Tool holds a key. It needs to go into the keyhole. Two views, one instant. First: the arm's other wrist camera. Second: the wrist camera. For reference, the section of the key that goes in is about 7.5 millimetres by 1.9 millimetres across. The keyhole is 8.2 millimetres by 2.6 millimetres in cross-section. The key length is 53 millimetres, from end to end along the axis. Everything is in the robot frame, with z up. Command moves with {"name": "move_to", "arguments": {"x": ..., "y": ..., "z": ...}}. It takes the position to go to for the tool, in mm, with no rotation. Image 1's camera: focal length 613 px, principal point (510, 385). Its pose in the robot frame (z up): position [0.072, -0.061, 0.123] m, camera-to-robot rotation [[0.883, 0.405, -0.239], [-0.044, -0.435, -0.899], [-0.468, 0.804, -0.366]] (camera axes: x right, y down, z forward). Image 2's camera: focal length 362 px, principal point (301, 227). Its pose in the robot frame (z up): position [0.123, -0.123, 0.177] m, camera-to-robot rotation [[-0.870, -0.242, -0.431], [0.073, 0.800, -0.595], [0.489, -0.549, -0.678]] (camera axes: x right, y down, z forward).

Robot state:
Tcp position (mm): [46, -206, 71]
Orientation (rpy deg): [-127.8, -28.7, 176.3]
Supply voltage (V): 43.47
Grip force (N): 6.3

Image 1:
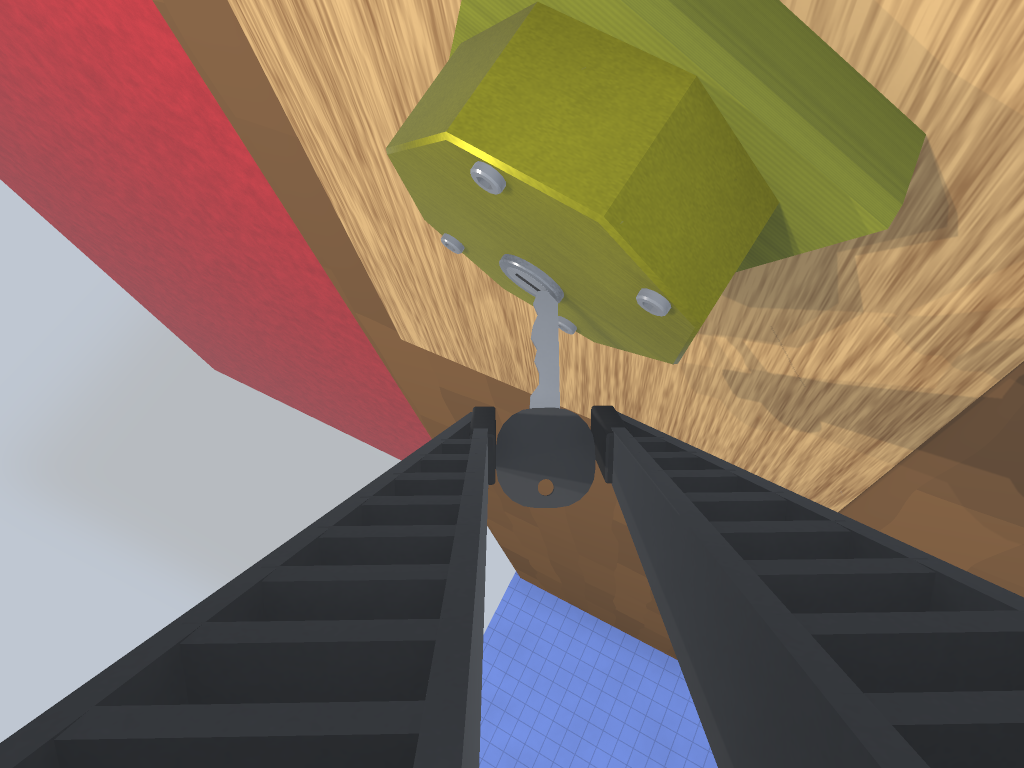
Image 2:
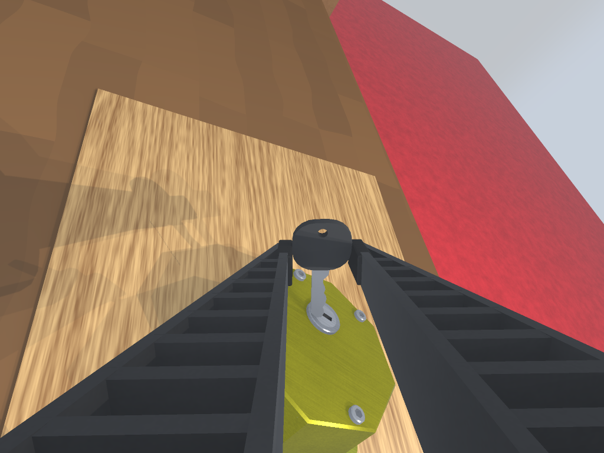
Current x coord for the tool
46
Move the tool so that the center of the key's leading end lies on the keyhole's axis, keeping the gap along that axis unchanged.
{"name": "move_to", "arguments": {"x": 41, "y": -208, "z": 70}}
